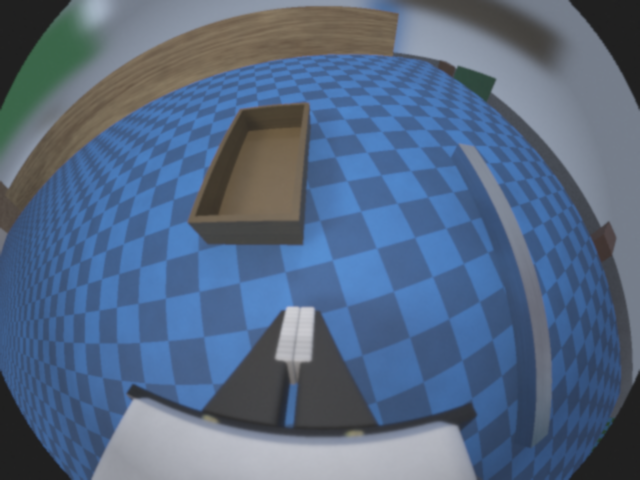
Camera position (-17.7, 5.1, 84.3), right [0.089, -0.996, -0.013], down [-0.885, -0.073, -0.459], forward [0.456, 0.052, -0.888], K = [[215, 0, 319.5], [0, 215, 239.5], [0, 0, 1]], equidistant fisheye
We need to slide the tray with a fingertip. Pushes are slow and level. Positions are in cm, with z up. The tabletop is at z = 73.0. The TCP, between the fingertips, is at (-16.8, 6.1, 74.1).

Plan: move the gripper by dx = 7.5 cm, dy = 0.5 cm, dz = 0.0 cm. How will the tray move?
It slides, and turns counterclockwise by about 10° (seen from above).

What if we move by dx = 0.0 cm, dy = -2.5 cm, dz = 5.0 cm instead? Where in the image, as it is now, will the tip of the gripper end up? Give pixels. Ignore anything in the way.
(385, 307)

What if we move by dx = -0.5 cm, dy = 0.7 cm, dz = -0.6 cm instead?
(286, 329)

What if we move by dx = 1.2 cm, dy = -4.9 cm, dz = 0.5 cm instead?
(406, 300)

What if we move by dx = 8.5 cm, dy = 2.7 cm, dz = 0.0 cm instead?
(276, 180)

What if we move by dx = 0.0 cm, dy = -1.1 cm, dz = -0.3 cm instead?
(325, 323)

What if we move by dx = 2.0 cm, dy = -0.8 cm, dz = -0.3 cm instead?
(321, 283)
